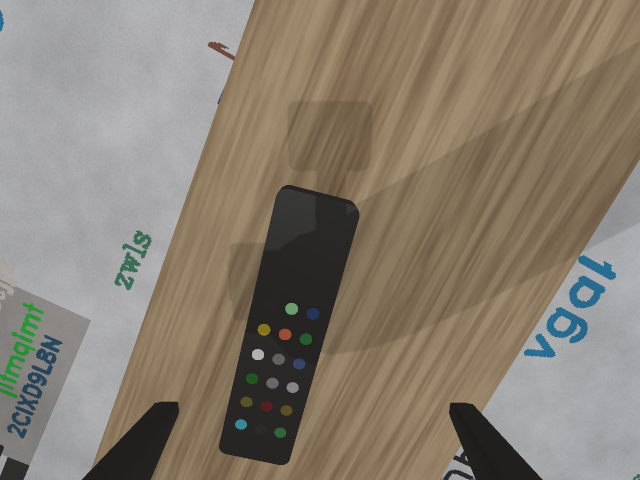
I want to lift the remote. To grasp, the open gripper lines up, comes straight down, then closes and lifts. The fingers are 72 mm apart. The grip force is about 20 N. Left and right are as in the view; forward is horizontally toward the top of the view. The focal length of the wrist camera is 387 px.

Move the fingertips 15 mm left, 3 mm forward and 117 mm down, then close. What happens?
It's held firmly, and lifts cleanly.
